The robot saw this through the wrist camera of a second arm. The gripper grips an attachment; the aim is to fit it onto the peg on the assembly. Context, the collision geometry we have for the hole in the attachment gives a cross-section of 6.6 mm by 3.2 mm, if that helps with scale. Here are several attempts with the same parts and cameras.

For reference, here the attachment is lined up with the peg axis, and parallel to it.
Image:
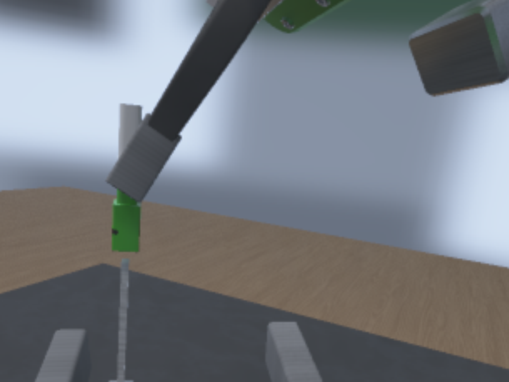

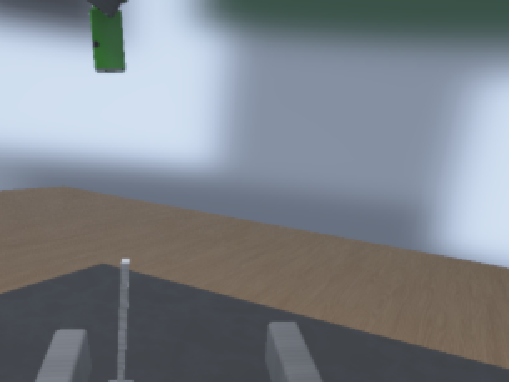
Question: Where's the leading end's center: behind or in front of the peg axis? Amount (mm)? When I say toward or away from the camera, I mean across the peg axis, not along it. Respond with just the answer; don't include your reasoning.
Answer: 0 mm
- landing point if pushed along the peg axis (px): (105, 259)
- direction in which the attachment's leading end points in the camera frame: [0.01, 0.95, 0.31]

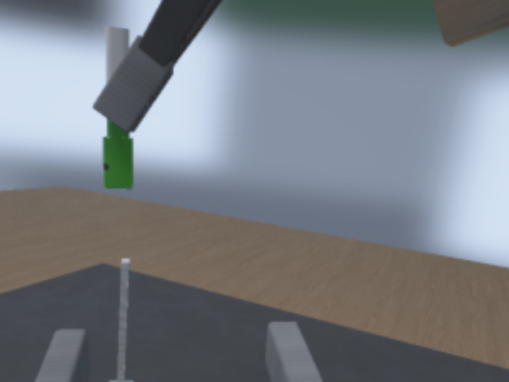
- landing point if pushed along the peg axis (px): (116, 260)
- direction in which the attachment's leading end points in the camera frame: [-0.06, 0.95, 0.30]

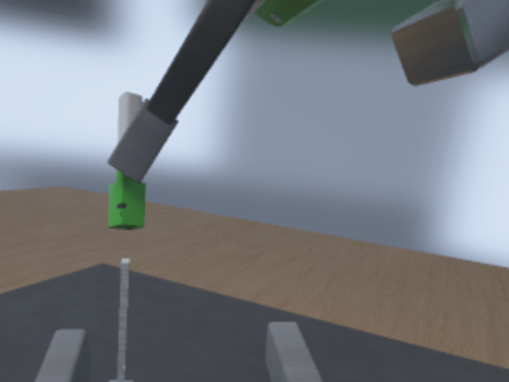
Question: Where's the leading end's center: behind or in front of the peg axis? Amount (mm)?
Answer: behind, 5 mm
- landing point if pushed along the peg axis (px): (125, 256)
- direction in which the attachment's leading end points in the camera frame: [-0.03, 1.00, -0.03]

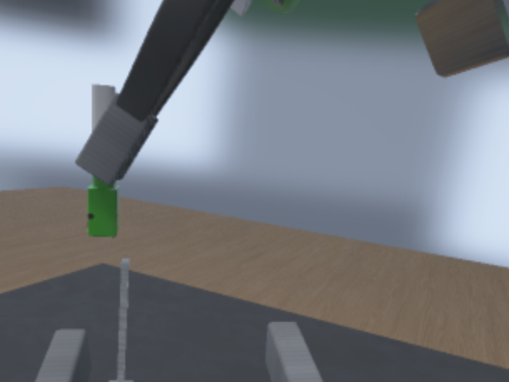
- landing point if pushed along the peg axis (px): (103, 259)
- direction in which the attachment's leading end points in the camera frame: [-0.08, 0.95, 0.30]
